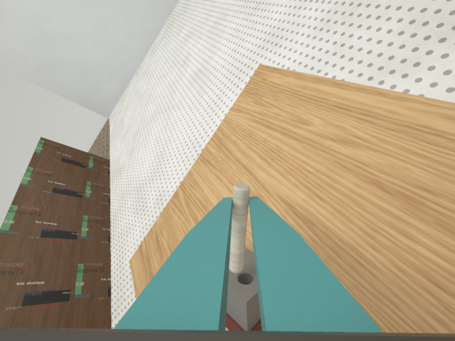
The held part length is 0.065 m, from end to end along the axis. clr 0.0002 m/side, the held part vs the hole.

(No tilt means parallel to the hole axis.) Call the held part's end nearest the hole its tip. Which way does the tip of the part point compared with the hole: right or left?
Left

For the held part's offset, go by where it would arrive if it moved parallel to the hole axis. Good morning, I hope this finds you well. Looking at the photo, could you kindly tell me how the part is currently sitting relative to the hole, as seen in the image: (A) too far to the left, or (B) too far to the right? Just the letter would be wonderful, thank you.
A

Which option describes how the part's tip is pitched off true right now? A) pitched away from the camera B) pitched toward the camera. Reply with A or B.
A

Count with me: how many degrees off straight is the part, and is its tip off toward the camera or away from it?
2 degrees, away from the camera.

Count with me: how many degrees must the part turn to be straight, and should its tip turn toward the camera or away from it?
2 degrees, toward the camera.
